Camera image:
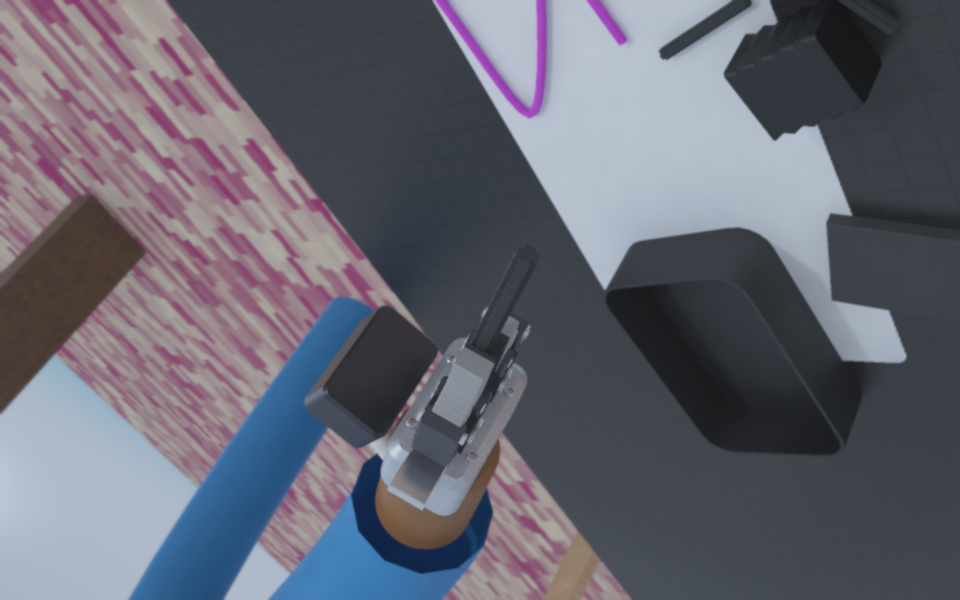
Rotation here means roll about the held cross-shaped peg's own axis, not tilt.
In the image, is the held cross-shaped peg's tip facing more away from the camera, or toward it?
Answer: Toward
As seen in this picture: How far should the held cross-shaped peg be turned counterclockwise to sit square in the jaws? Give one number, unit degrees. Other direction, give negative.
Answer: -10
